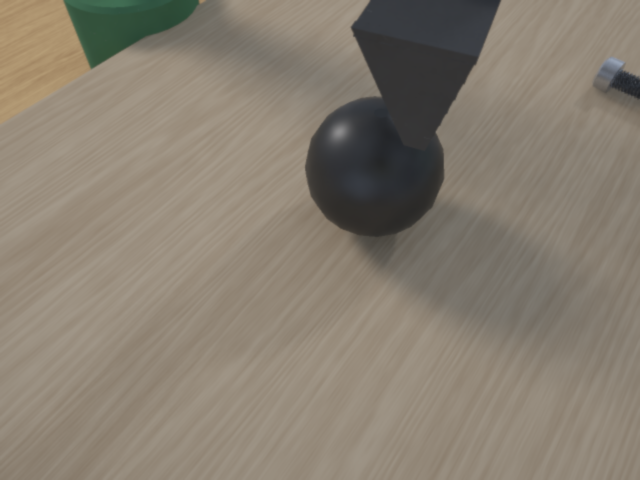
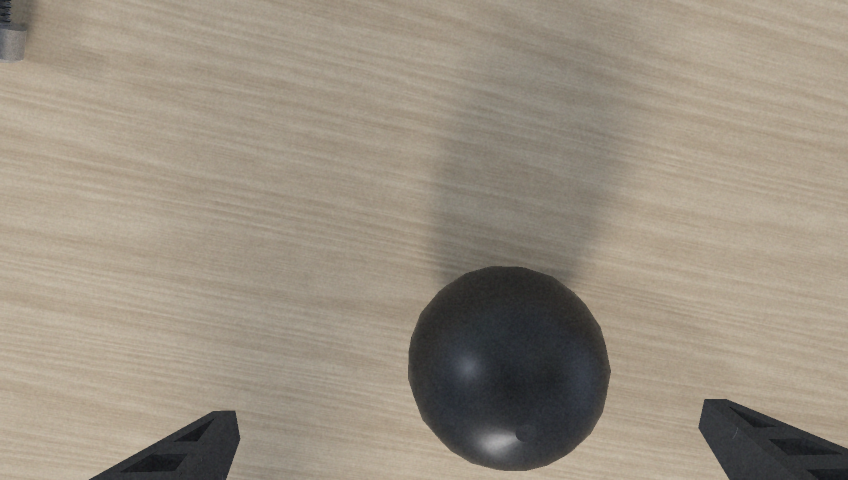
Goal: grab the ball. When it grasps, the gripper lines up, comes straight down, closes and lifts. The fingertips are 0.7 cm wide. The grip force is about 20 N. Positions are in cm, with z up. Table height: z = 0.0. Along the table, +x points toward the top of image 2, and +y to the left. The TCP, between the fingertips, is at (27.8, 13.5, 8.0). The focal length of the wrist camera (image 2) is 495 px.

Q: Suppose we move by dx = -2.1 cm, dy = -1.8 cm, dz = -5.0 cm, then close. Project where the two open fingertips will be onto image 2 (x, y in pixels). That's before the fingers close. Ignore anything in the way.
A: (360, 367) and (660, 360)

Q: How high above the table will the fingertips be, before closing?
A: 3.0 cm

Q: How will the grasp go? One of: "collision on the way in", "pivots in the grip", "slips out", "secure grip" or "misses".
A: secure grip

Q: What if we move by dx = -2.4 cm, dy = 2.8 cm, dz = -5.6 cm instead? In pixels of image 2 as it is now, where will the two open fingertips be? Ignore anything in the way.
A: (219, 366) and (509, 360)
